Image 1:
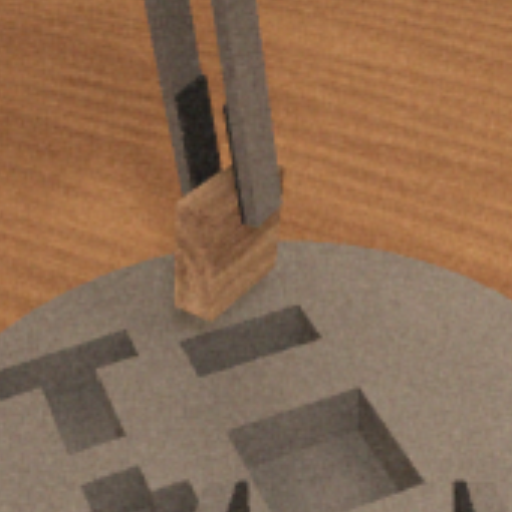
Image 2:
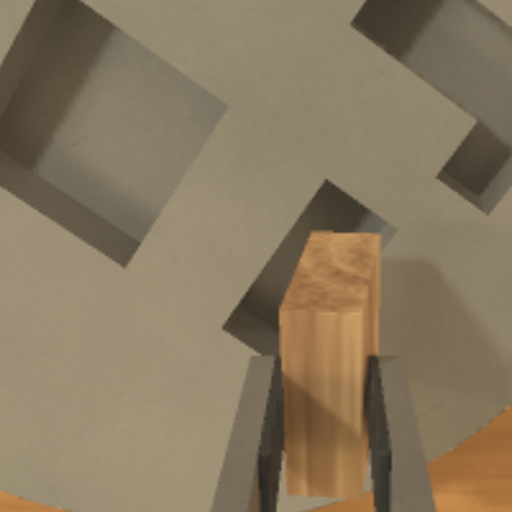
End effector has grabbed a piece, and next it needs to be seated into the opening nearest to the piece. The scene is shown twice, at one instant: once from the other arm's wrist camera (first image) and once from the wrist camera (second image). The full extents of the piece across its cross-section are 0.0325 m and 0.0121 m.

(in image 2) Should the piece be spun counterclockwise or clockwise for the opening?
Clockwise
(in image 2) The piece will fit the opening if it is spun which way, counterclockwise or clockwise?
clockwise
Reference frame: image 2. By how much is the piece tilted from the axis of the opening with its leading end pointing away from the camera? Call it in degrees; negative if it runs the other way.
-6
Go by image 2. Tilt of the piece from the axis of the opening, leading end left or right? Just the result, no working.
right
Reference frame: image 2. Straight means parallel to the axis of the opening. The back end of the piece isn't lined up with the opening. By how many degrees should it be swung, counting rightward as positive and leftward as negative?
+4°
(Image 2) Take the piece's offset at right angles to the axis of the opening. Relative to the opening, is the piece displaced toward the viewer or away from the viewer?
Away from the viewer
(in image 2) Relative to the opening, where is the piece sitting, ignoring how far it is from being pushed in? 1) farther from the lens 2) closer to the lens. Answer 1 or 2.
1
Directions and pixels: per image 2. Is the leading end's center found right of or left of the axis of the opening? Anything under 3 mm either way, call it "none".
right
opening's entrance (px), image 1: (250, 339)
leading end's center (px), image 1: (226, 285)
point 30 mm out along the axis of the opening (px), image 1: (242, 256)
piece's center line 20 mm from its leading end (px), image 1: (229, 226)
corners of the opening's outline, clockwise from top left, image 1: (178, 341), (298, 304), (322, 338), (198, 378)
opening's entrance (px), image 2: (307, 280)
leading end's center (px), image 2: (346, 316)
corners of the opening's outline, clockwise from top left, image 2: (326, 178), (398, 229), (290, 373), (220, 328)
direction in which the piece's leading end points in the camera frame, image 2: [0.12, -0.46, 0.88]
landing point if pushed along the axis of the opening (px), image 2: (348, 291)
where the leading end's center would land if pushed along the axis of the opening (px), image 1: (230, 326)
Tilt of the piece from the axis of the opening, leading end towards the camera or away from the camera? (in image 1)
towards
